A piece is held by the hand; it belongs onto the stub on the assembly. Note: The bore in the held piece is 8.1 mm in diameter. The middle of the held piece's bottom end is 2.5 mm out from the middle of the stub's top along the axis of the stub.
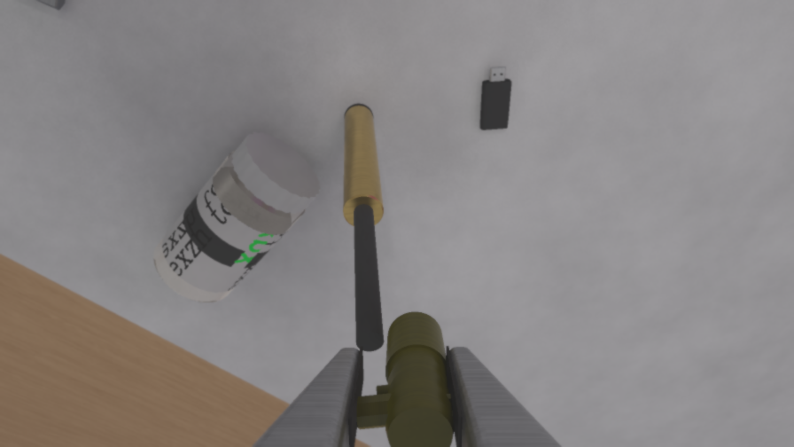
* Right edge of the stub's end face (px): (383, 340)
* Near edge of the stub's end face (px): (368, 332)
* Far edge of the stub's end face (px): (371, 351)
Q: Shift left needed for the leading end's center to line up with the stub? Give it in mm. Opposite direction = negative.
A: 11.9
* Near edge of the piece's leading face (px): (413, 311)
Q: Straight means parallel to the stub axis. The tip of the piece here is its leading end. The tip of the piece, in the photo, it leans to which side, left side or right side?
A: right
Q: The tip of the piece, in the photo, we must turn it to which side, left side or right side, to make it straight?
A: left
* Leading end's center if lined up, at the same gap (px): (370, 349)
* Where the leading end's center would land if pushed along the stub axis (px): (413, 329)
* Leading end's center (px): (414, 336)
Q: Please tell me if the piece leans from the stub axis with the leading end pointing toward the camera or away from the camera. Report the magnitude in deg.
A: Away, 20 degrees
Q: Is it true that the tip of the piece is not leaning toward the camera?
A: Yes
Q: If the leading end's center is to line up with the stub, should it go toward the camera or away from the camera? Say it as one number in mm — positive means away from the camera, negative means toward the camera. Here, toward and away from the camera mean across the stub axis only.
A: 3.0
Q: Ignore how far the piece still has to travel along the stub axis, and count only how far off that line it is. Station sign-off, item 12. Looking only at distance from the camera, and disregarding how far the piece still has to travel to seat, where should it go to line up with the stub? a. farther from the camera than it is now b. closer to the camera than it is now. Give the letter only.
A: a
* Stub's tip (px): (370, 342)
